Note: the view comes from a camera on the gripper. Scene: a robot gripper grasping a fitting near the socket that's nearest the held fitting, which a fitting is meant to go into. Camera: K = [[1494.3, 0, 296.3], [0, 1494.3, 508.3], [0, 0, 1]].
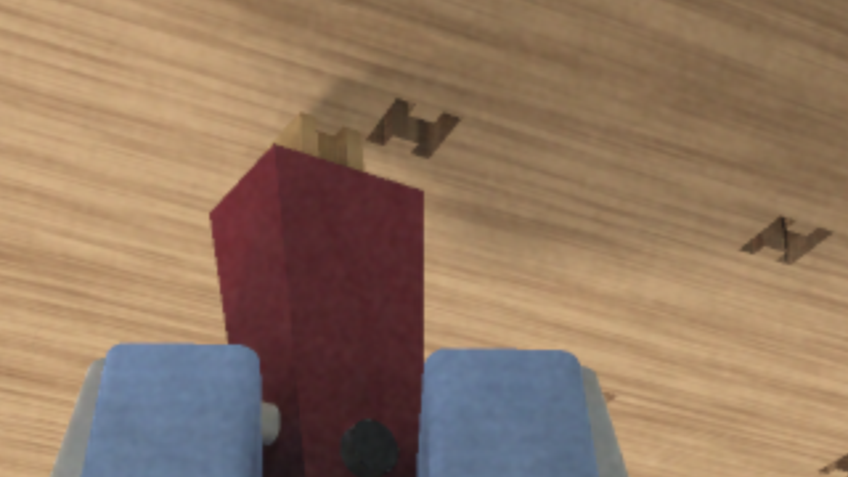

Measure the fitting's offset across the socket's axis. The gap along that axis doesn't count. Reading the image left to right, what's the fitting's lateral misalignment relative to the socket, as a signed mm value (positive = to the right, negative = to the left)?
-7.2 mm

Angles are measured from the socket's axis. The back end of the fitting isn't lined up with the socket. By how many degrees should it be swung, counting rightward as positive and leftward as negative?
-5°

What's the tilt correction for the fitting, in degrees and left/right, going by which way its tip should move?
5° right

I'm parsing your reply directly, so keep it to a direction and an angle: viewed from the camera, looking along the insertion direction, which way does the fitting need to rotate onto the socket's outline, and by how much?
counterclockwise 8°

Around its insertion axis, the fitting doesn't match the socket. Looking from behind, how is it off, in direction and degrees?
Clockwise by 8°

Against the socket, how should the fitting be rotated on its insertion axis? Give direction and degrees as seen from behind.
Anticlockwise 8°

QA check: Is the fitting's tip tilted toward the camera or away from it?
The tip is tilted 2° toward the camera.

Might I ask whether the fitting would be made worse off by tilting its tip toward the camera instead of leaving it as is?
Yes

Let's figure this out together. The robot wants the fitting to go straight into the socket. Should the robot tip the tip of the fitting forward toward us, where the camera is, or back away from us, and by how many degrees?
Back away from us, 2 degrees.

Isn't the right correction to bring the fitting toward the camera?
No

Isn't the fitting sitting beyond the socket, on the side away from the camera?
No

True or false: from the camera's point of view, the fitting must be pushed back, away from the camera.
True
